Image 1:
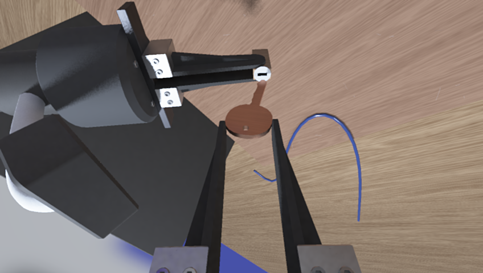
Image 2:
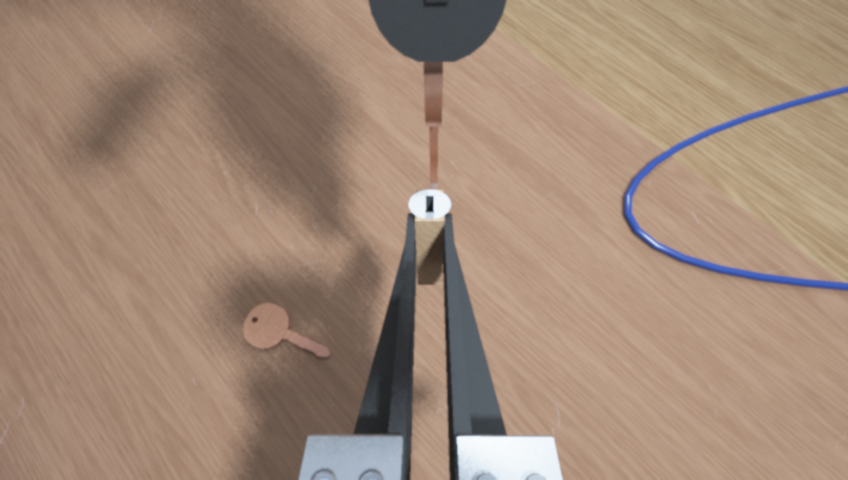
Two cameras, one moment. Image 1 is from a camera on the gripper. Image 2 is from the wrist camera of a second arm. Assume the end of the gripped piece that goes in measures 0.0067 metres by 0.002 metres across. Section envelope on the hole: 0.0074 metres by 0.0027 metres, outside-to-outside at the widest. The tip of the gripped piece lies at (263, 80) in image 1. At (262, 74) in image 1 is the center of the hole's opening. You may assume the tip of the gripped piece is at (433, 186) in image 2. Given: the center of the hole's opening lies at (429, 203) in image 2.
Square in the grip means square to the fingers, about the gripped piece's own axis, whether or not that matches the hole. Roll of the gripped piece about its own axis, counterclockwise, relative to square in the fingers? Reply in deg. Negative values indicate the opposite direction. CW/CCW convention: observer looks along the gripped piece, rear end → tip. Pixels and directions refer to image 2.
-1

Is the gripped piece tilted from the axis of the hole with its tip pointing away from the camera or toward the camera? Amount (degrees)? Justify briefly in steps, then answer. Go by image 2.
If it were straight, the gripped piece would be seen about 49° from end-on
It's seen about 34° from end-on
Its rear end leans 49 - 34 = 15° toward the camera, so its tip points away from the camera
Answer: 15° away

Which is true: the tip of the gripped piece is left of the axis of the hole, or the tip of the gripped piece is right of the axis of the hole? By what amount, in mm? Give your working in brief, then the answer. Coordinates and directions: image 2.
Tip at (433, 186), hole at (429, 203)
Gap along the axis ≈ 7.1 mm
Pushed straight in, it lands at (433, 203)
Its miss has a component of 4.0 px right
Scale that way ≈ 3.25 px/mm
Offset = 4.0 / 3.25 = 1.2 mm
Answer: 1.2 mm right
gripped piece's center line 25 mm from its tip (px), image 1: (256, 100)
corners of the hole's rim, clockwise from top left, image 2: (425, 195), (434, 195), (434, 212), (425, 212)
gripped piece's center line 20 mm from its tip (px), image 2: (433, 139)
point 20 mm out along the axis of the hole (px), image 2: (429, 149)
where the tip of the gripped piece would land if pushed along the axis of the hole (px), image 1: (262, 75)
